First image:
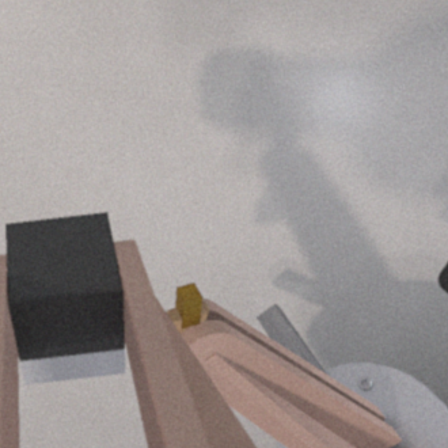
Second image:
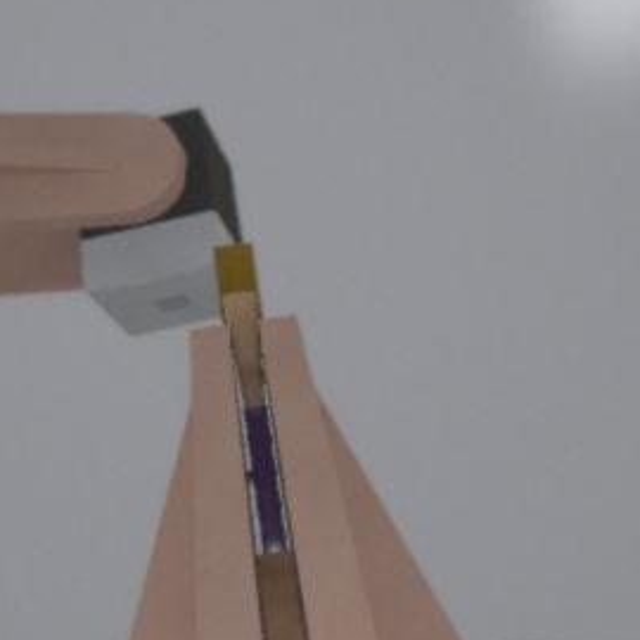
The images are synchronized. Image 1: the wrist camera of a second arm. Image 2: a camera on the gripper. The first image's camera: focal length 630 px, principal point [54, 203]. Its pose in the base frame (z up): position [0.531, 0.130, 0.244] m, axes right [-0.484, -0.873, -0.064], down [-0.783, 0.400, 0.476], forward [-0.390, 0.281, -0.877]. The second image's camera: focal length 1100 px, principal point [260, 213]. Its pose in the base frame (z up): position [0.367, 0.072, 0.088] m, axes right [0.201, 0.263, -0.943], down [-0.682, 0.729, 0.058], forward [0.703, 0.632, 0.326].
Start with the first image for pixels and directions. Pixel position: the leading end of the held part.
[189, 291]
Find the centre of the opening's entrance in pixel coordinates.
[70, 339]
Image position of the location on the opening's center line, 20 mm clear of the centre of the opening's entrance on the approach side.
[77, 395]
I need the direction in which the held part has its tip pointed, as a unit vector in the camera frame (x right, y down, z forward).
[-0.09, -0.75, -0.65]
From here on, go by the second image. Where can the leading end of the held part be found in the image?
[233, 252]
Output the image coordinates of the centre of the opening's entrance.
[173, 303]
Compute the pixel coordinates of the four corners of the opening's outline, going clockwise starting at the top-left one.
[152, 301], [184, 294], [193, 305], [162, 312]
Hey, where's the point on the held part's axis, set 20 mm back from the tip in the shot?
[258, 429]
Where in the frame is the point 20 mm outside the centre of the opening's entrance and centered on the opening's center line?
[190, 447]
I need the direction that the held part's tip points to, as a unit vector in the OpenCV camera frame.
[-0.14, -0.89, 0.44]
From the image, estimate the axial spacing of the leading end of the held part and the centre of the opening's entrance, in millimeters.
6.8
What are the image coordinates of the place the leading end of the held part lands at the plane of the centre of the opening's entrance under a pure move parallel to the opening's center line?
[225, 197]
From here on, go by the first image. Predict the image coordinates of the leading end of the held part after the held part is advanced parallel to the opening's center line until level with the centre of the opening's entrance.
[191, 270]
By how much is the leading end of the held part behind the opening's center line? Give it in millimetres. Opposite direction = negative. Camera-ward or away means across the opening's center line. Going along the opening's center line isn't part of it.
18.2
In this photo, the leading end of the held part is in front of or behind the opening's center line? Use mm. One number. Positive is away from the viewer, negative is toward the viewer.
18.2
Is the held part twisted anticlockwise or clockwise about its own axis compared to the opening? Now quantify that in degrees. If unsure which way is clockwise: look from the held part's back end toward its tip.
10° clockwise
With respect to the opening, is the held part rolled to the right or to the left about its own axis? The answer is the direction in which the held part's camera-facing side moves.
Right
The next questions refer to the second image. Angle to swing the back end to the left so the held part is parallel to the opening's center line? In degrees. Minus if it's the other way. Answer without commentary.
0
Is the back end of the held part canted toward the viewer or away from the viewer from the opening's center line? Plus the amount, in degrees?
0°
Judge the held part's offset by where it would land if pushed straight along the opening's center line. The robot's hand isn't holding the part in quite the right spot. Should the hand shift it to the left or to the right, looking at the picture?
It should shift it to the left.
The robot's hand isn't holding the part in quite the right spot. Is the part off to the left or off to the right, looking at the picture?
It's off to the right.
